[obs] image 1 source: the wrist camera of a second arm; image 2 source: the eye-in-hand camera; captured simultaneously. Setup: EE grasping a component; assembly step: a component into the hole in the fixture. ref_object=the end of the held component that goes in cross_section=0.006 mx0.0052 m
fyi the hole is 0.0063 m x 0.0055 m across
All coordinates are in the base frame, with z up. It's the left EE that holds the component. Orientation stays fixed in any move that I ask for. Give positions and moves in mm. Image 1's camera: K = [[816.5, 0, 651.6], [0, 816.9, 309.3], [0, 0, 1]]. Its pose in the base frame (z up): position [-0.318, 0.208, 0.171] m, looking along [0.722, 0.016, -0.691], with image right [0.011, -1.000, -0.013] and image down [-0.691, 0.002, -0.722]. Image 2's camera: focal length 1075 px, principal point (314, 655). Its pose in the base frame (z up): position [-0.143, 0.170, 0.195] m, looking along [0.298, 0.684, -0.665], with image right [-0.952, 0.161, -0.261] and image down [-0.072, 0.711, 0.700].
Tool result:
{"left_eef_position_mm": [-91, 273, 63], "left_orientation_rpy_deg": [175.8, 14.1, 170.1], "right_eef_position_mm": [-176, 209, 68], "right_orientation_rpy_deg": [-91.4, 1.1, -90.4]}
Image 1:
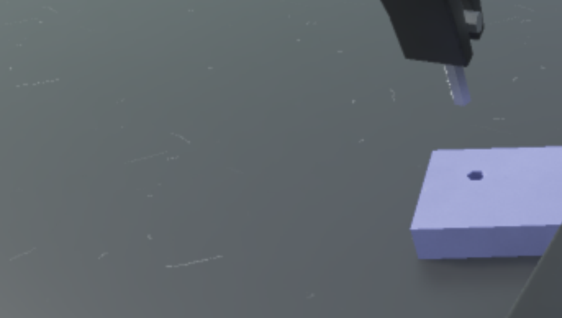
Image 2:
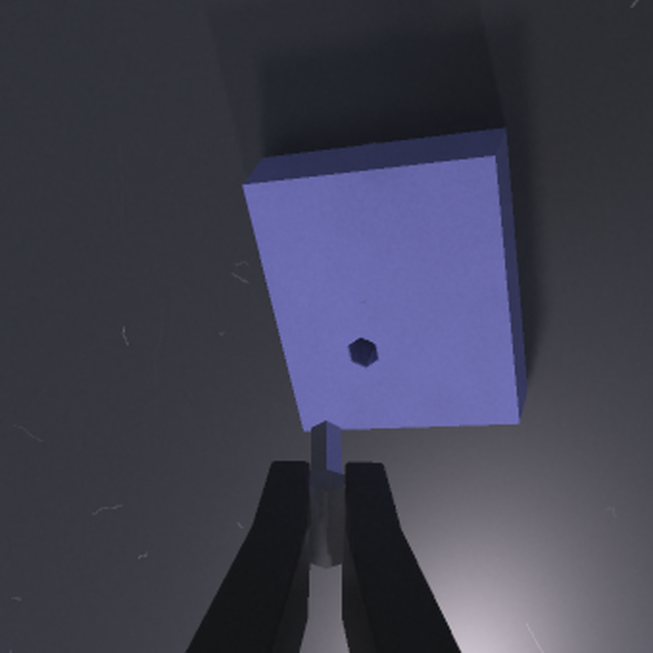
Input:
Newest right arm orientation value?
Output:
[-91.4, 1.1, -90.4]
